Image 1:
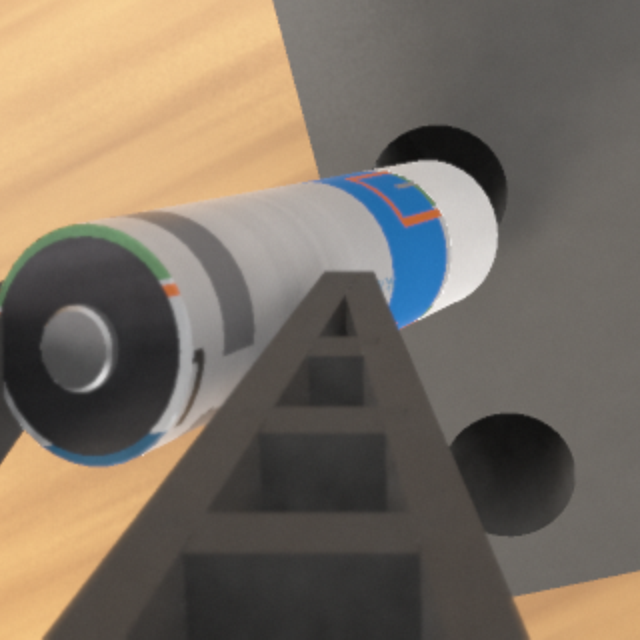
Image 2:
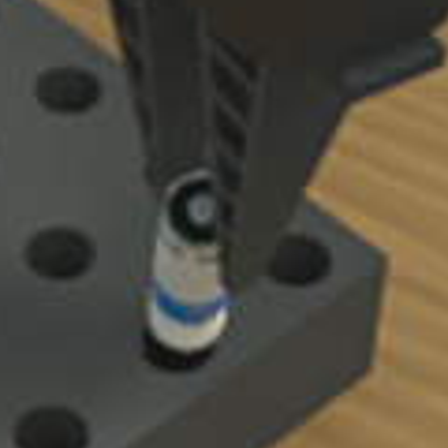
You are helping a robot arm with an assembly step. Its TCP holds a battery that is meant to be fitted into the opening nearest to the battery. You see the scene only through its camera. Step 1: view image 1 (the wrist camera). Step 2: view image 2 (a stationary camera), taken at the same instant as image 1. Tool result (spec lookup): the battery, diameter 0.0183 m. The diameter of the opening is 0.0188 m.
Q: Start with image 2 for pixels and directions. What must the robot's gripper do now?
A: Tilt the battery's rear end 21° farther from the camera, pivoting on its tip. Move the battery 1.8 mm left and 1.2 mm closer to the camera. Then push it straight in.
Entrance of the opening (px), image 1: [438, 192]
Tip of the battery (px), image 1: [430, 232]
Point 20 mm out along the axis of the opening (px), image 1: [424, 241]
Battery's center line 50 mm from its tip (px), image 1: [201, 307]
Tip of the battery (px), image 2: [186, 314]
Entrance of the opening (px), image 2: [176, 345]
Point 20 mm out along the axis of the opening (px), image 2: [180, 290]
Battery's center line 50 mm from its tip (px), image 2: [199, 236]
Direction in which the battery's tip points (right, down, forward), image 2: [0.01, 0.29, 0.96]
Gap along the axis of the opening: 10.5 mm
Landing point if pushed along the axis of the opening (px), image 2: [184, 342]
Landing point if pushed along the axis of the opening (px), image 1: [437, 207]
